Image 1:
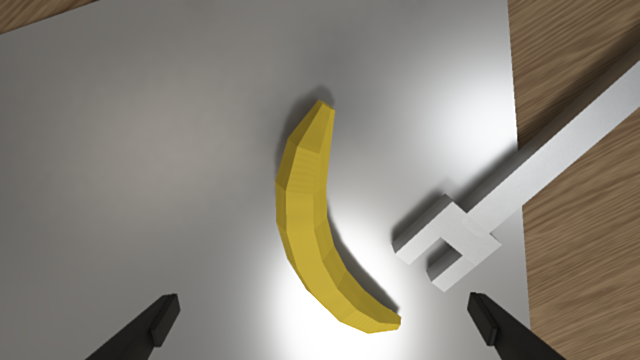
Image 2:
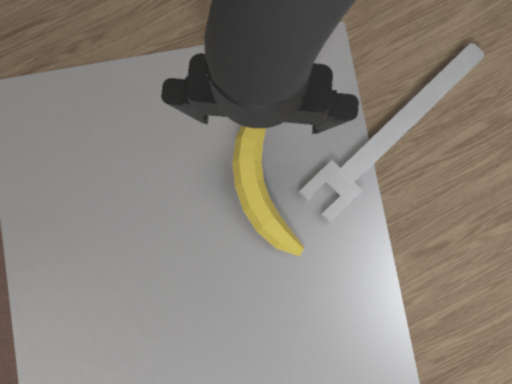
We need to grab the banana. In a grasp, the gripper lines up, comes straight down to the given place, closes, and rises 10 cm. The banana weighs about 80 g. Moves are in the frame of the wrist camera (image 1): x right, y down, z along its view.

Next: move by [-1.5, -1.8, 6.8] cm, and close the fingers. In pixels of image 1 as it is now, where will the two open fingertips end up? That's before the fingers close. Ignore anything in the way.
[205, 221] and [383, 220]

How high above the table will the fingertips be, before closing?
3.3 cm

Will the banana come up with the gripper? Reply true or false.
false

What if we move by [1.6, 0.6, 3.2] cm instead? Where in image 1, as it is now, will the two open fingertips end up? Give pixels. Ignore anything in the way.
[247, 288] and [471, 287]

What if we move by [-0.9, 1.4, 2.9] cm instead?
[187, 309] and [416, 308]
